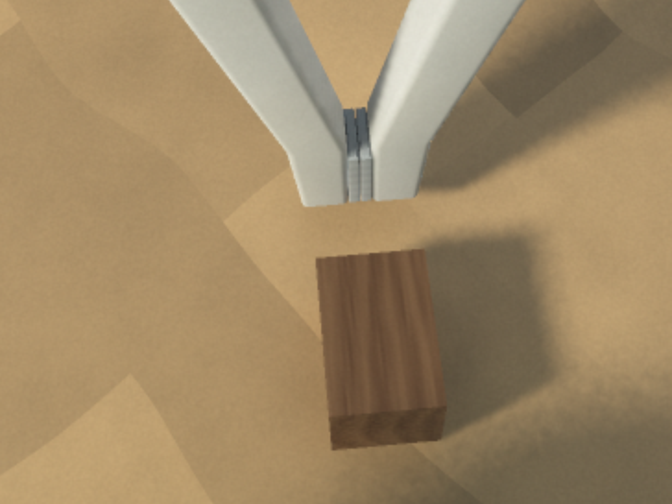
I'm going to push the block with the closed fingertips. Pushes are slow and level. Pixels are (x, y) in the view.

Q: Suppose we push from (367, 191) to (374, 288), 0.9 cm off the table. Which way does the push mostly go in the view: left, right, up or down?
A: down

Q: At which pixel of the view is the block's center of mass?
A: (378, 349)

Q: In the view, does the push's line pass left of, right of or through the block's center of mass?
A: Through it

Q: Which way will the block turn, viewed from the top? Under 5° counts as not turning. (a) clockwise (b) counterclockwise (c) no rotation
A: c
